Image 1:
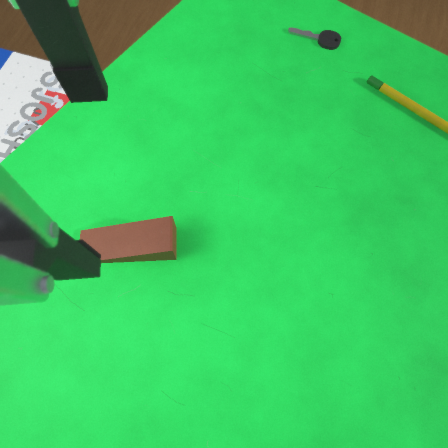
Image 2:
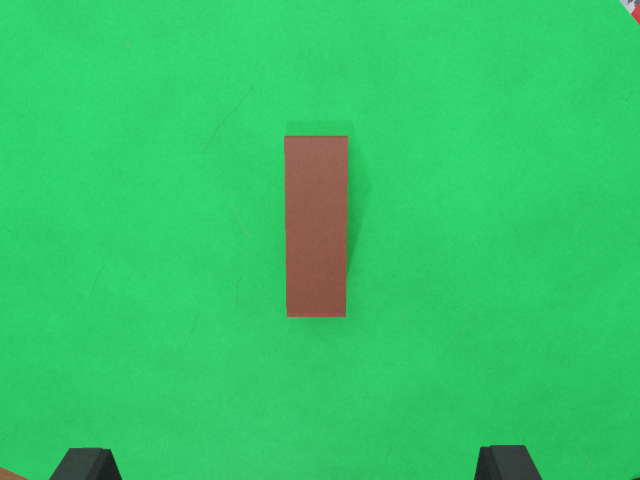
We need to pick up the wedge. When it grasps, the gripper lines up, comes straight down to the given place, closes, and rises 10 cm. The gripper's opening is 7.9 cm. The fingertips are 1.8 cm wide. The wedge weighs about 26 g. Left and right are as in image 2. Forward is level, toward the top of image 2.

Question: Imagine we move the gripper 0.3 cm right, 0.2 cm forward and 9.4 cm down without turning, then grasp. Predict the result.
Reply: The fingers miss it, and close on air.

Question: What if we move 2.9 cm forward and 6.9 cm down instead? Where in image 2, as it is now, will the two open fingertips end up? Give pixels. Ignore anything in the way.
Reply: [190, 227] and [427, 221]

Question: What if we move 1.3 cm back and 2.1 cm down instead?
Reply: [162, 436] and [444, 434]
